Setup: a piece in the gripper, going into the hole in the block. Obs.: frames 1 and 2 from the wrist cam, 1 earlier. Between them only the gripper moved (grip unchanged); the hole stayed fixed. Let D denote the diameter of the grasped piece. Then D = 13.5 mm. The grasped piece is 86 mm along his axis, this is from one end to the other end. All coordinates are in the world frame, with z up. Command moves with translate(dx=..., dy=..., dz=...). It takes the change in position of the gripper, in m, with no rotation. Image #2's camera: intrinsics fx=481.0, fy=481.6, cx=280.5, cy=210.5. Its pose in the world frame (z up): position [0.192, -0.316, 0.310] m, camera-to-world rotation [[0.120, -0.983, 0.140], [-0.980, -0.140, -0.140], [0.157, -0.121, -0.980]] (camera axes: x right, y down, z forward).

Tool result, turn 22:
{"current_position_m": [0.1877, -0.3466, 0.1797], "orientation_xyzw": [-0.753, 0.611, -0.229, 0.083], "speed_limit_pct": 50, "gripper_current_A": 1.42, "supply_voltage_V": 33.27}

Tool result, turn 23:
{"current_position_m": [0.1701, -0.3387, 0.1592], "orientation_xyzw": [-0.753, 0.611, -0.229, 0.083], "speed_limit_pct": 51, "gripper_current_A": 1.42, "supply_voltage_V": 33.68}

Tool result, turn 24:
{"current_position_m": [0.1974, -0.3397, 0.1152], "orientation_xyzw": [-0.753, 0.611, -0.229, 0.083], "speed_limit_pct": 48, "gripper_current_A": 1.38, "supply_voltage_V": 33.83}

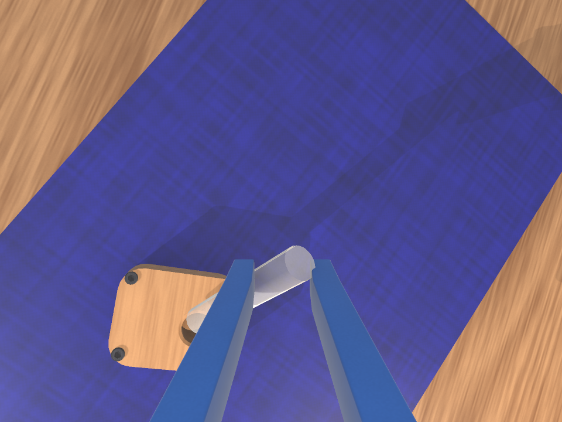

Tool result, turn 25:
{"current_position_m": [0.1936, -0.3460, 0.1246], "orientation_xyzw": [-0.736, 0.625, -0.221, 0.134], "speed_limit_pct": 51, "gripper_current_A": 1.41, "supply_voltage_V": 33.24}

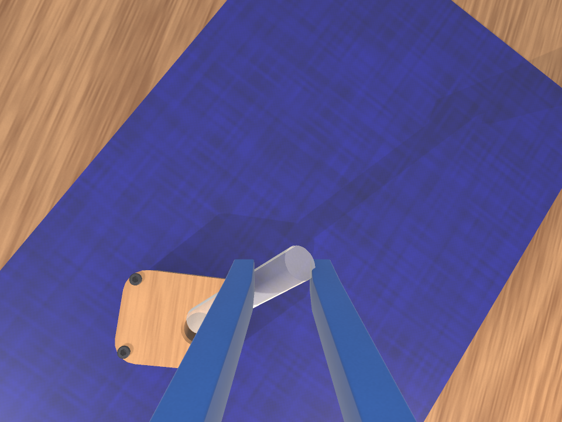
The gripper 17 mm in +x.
translate(dx=0.0170, dy=0.0000, dz=0.0000)
